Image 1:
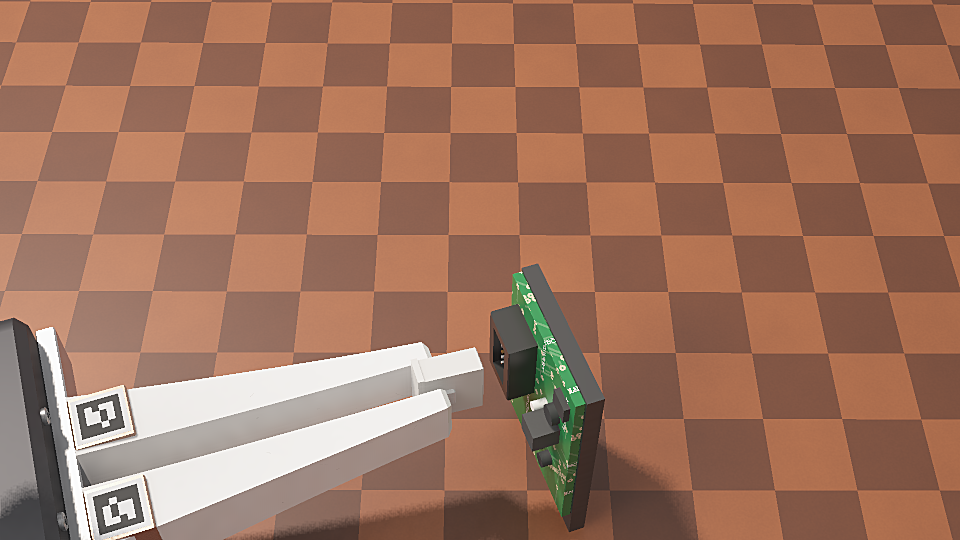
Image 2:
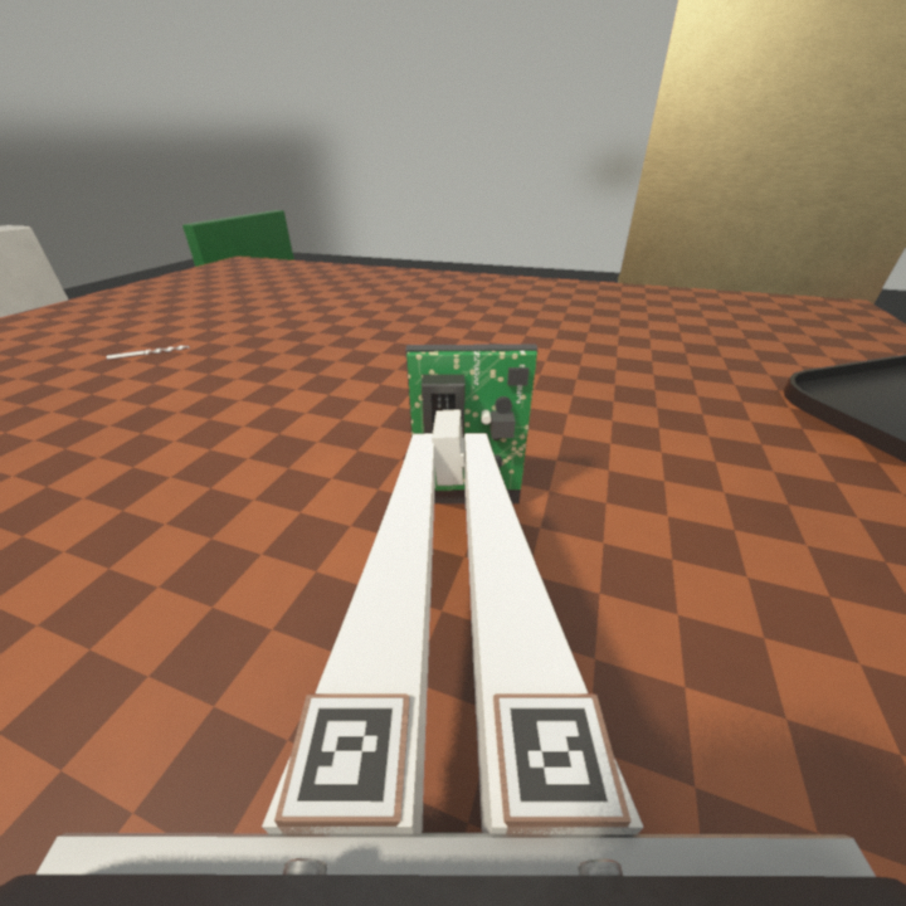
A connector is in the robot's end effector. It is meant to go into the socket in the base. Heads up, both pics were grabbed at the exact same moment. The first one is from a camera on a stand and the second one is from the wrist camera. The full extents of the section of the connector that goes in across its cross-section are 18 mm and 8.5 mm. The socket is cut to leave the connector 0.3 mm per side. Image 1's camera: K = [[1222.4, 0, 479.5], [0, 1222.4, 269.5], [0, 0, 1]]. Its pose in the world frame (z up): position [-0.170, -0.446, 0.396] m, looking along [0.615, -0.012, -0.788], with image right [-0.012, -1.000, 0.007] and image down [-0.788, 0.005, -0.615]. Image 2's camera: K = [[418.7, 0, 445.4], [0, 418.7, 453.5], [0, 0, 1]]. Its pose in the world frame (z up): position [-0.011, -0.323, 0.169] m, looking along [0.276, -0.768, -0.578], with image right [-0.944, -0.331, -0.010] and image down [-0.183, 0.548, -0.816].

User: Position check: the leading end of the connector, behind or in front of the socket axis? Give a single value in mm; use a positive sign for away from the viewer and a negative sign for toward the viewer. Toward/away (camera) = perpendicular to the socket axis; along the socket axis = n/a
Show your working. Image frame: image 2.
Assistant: Image 2: leading end at (450,431), socket at (443,414)
Image 1: leading end at (479,376), socket at (498,357)
Let g be the gap along the axis, d the offset away from image 2's camera, and s the offset to the right in image 2
s ≈ 2.8 mm
In image 2 it looks 6.2 mm out along the axis: 0.5 g + 0.87 d - 0.01 s = 6.2
In image 1 it looks 7.2 mm out along the axis: 0.98 g + 0.18 d - 0.11 s = 7.2
Solving: g = 7.1 mm, d = 3.1 mm
Final answer: 3.1

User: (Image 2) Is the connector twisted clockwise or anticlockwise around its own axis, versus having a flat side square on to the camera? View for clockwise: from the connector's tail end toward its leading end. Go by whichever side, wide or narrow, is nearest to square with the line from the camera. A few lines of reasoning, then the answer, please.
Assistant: Across its leading end, its midline runs from (439,432) to (461,431)
Square to the camera, that would run from (439,430) to (461,432)
So it's rolled about 10° anticlockwise
Final answer: Anticlockwise

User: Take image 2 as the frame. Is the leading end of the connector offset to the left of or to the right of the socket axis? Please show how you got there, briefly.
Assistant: Leading end at (450,431), socket at (443,414)
Gap along the axis ≈ 7.0 mm
Pushed straight in, it lands at (450,421)
Its miss has a component of 7.1 px to the right
Scale that way ≈ 2.57 px/mm
Offset = 7.1 / 2.57 = 2.8 mm
Final answer: Right

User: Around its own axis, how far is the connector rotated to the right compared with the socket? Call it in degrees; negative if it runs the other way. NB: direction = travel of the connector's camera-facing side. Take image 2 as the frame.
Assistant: -5

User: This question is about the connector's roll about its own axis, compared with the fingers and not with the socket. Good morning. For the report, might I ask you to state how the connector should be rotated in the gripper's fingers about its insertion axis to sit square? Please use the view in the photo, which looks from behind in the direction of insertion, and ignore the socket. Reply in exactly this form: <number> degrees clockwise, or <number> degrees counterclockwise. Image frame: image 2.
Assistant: 5 degrees clockwise

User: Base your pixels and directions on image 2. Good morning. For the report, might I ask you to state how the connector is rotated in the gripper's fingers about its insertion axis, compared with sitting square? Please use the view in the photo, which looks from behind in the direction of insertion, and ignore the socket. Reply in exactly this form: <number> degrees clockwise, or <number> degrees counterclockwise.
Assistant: 5 degrees counterclockwise

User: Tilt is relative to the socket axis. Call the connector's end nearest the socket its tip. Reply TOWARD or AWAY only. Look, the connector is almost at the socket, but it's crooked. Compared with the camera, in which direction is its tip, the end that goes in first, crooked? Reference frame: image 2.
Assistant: AWAY

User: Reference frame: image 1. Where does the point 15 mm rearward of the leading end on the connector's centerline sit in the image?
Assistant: (431,387)

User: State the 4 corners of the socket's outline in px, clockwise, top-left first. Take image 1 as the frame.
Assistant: (493,327), (504,351), (503,385), (492,362)

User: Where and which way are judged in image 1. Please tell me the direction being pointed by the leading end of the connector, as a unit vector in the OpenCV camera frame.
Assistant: [0.96, -0.20, 0.20]

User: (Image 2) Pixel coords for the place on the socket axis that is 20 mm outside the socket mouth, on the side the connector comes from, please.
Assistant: (443,443)

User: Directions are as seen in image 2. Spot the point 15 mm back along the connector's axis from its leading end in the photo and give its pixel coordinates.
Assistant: (448,453)

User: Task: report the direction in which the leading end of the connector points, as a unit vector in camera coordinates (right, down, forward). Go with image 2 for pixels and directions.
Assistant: [0.06, -0.55, 0.83]

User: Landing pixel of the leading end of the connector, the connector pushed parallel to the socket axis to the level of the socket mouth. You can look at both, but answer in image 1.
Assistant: (501,370)

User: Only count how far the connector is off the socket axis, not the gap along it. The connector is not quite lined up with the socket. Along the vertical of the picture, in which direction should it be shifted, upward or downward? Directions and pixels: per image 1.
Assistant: Upward

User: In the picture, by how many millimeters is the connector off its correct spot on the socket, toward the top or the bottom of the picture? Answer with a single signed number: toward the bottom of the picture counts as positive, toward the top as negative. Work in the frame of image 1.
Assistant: +4.0 mm
